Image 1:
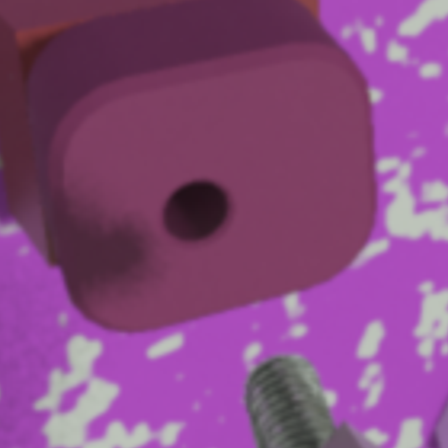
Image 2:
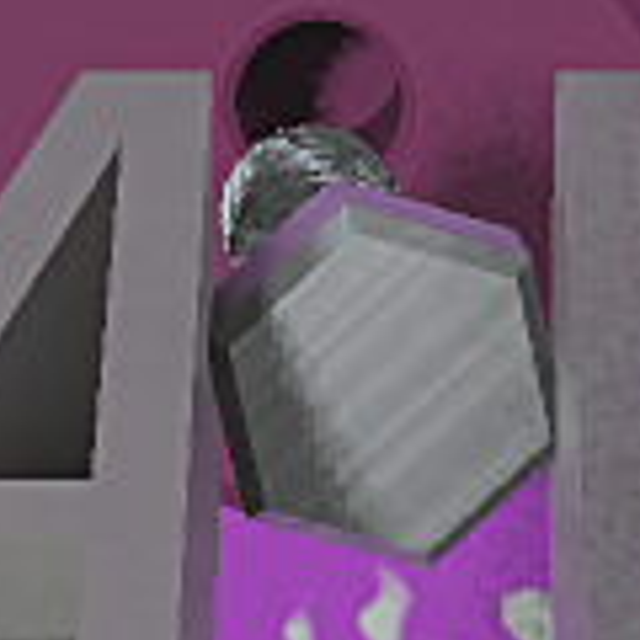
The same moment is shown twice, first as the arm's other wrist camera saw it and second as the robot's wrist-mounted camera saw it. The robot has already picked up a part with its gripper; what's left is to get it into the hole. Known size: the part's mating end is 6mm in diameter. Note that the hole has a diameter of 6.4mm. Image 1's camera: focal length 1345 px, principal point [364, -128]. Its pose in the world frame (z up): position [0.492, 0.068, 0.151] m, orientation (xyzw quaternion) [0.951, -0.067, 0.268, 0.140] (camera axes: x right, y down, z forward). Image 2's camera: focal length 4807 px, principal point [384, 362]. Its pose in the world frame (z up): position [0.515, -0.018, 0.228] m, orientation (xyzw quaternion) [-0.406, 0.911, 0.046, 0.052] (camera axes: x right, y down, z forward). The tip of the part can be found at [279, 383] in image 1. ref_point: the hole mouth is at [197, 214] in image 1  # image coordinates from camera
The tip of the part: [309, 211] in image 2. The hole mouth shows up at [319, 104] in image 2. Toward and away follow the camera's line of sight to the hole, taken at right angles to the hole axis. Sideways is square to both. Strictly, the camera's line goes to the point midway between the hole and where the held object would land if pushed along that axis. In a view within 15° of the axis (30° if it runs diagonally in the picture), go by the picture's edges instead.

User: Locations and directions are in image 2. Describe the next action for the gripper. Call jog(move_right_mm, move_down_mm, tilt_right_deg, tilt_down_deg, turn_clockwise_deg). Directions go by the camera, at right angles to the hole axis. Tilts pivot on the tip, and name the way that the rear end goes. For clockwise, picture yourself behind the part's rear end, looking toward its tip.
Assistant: jog(0.0, 0.0, -6, -3, 0)

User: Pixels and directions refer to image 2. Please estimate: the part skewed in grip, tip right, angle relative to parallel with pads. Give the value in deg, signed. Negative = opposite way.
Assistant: -6.0
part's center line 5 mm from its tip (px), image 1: [293, 428]
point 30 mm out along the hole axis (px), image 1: [294, 413]
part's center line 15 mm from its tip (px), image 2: [354, 312]
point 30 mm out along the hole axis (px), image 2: [306, 230]
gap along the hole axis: 26.3 mm
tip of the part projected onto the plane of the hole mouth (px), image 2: [319, 103]
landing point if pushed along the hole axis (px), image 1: [197, 214]
